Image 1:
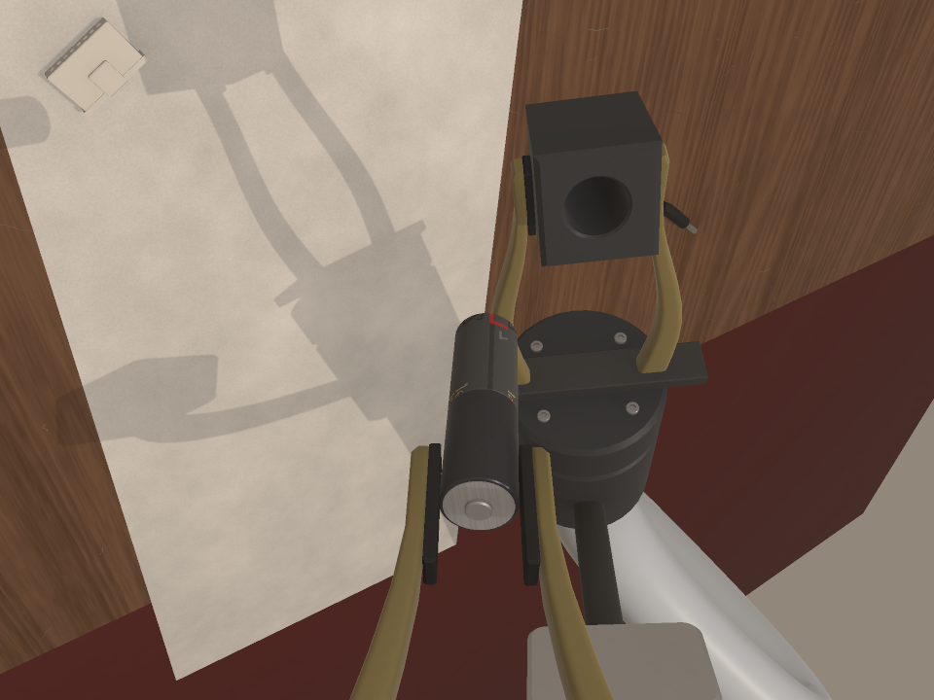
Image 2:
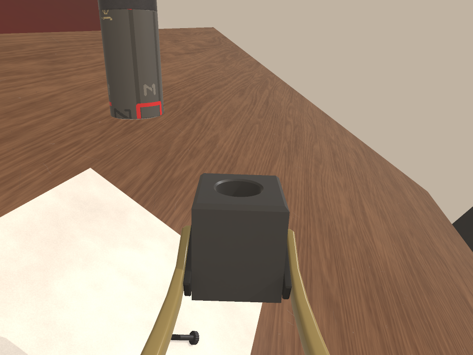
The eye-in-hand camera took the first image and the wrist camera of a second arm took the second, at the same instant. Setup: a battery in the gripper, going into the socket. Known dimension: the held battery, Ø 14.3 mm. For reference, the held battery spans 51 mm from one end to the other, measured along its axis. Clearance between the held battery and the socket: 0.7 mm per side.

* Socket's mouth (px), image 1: (596, 208)
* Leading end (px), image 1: (486, 337)
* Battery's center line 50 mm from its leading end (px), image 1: (478, 506)
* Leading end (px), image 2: (137, 115)
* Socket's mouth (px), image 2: (238, 187)
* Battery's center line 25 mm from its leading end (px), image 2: (129, 17)
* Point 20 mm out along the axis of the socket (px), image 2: (241, 129)
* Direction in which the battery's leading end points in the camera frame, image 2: [0.00, 0.94, 0.33]
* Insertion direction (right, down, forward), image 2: [-0.04, 0.94, 0.34]
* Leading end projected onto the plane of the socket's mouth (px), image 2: (142, 203)
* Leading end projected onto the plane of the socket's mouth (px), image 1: (484, 275)
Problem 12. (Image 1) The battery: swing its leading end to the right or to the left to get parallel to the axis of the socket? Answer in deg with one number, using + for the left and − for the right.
2
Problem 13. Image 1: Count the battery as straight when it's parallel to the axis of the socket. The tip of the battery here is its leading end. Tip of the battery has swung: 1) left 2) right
2
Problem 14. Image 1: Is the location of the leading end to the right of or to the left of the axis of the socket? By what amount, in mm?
Left, 29.8 mm
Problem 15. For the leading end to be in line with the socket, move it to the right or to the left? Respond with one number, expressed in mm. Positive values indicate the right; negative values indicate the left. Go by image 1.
29.8
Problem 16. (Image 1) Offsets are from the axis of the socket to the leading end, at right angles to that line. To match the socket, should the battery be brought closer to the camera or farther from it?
Closer
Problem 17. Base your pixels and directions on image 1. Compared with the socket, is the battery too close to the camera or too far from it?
Too far
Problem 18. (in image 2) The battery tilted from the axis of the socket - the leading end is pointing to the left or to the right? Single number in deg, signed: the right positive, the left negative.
2
